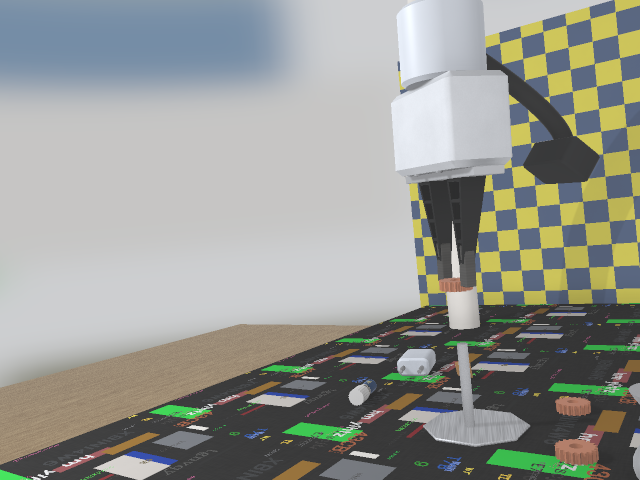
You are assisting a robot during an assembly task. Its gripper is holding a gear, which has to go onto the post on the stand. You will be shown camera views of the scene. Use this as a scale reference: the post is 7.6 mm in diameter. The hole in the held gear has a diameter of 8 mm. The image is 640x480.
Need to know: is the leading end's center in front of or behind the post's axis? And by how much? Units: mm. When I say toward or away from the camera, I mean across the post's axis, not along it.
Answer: Hard to tell from this view: probably between 4 mm in front and 12 mm behind. I'd look again from closer, or from another side.

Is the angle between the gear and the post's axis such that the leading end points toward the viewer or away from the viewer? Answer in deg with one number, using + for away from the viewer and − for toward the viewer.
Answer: 3
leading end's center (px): (456, 289)
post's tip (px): (462, 343)
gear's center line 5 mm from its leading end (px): (455, 282)
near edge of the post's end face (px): (462, 344)
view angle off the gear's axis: 80°
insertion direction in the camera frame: [0.10, 1.00, 0.01]
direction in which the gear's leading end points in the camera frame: [0.08, 0.99, 0.07]
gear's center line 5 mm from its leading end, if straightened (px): (455, 282)
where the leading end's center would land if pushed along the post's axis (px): (461, 342)
